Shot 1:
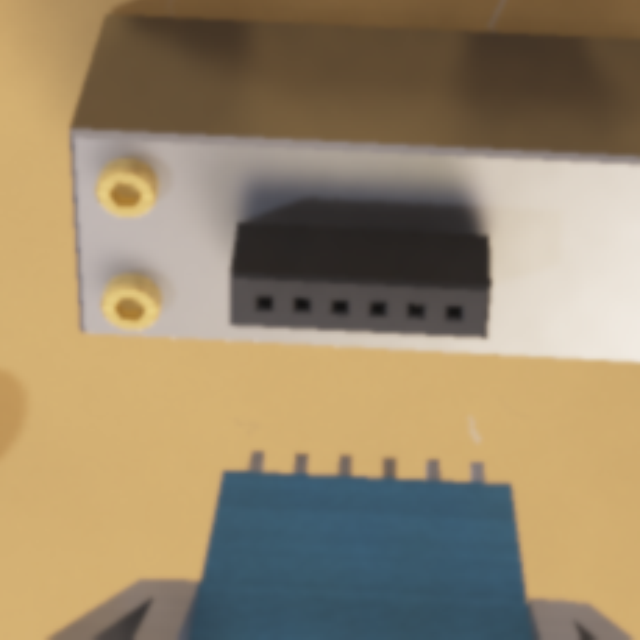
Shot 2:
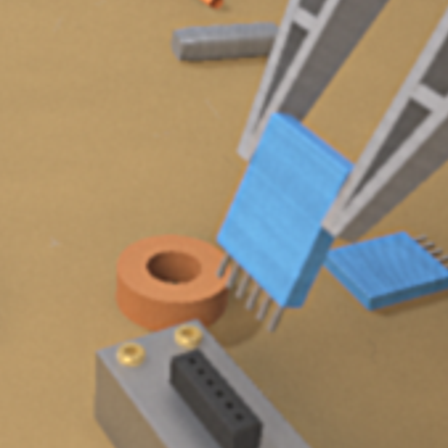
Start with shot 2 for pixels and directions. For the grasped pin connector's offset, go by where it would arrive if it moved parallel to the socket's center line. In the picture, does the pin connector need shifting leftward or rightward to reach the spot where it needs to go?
It needs shifting leftward.
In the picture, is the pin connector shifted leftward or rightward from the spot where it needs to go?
It's shifted rightward.
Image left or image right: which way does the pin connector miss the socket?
Image right
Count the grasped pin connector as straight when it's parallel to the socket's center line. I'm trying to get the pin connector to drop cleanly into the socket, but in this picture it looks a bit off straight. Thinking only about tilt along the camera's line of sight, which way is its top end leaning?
Away from the camera
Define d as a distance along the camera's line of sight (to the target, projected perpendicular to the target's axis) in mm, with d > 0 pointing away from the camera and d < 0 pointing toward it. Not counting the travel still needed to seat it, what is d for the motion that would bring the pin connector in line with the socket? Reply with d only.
-1
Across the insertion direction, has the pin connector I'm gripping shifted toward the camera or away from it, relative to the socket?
It has shifted away from the camera.
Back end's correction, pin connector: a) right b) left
b
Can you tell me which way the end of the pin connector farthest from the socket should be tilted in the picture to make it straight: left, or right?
Left
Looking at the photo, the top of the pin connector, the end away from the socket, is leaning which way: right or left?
right
